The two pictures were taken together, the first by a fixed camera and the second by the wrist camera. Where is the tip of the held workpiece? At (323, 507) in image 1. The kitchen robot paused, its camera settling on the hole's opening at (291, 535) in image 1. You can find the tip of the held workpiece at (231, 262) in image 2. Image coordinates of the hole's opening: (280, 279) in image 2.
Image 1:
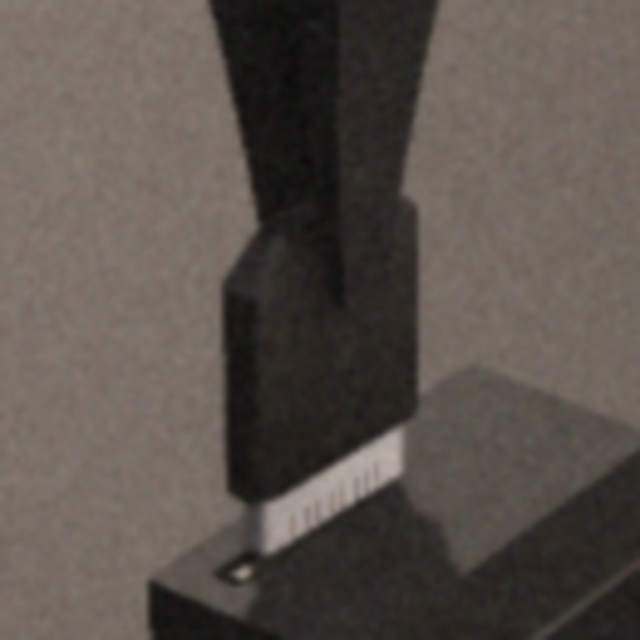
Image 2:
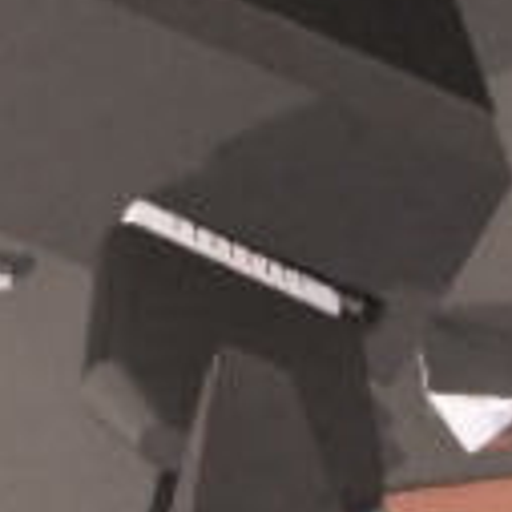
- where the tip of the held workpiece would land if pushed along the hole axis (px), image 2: (231, 258)

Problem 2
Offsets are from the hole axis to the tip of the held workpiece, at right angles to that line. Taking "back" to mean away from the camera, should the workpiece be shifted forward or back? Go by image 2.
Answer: back

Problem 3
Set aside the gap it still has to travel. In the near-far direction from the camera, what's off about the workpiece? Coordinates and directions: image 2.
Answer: It's too near the camera.
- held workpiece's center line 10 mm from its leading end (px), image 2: (232, 302)

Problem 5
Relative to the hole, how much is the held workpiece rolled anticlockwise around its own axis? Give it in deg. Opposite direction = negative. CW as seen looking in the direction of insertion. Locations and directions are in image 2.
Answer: -3

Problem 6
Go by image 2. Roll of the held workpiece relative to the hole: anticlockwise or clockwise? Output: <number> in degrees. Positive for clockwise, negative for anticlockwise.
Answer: 3
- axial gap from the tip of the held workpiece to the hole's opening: 1.0 mm
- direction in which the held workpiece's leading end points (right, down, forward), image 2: [-0.03, -0.53, 0.85]
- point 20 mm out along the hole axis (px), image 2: (286, 362)
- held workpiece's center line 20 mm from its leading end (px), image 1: (322, 377)
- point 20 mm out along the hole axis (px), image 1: (289, 405)
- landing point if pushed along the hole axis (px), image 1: (323, 514)
